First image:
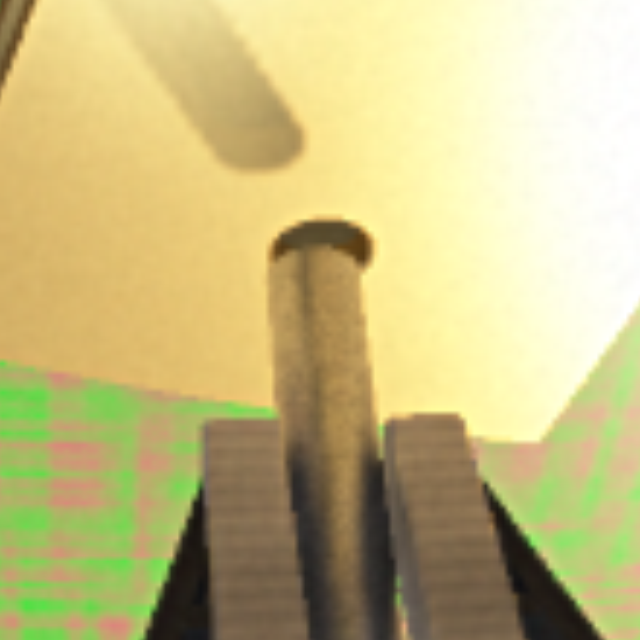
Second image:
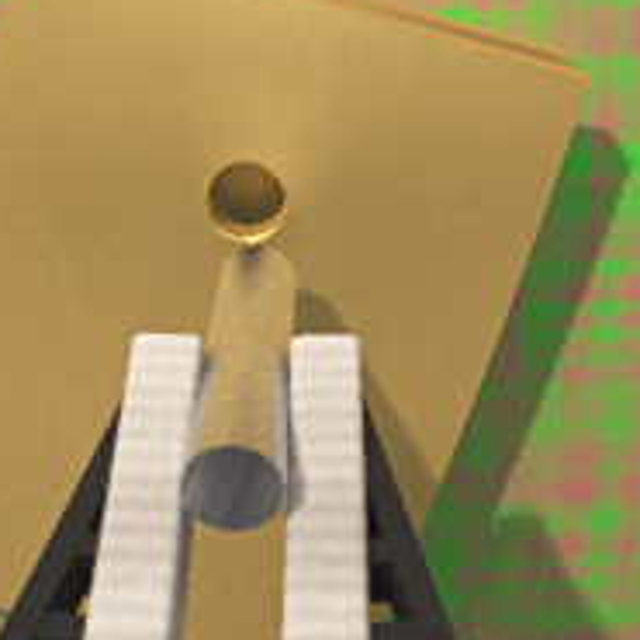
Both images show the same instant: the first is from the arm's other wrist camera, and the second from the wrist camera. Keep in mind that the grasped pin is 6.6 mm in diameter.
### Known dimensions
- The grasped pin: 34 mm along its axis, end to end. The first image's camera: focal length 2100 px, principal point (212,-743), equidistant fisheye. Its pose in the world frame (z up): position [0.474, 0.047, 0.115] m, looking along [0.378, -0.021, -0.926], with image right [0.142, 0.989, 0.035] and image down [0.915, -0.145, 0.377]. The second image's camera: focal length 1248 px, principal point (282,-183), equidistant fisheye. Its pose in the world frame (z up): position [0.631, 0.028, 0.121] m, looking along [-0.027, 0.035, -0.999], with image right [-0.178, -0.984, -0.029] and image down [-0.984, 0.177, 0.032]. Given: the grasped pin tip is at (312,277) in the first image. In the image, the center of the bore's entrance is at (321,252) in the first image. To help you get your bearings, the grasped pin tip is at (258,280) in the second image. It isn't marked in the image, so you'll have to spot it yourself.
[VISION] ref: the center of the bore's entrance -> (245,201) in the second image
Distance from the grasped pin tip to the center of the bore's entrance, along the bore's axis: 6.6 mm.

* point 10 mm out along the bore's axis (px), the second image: (238,240)
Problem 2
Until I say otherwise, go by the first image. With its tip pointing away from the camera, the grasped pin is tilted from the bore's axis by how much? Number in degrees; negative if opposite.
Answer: 0
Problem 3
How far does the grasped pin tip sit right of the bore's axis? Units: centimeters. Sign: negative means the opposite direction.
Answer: -0.08
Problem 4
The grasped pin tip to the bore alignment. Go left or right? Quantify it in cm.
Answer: 0.08 cm right
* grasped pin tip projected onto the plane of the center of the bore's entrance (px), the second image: (261,252)
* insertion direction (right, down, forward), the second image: [0.03, -0.03, 1.00]
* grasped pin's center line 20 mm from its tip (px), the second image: (245,385)
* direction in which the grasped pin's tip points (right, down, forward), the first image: [-0.04, -0.38, 0.93]
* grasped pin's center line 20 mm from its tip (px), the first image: (335,508)
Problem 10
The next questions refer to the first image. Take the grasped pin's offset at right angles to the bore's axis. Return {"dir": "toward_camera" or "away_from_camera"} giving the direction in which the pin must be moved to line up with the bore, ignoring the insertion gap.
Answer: {"dir": "away_from_camera"}
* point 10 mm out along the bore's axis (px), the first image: (332,357)
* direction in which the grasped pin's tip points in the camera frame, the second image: [0.03, -0.03, 1.00]
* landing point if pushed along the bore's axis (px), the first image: (306,208)
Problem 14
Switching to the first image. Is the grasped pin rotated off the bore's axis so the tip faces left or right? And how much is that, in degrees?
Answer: 0 degrees
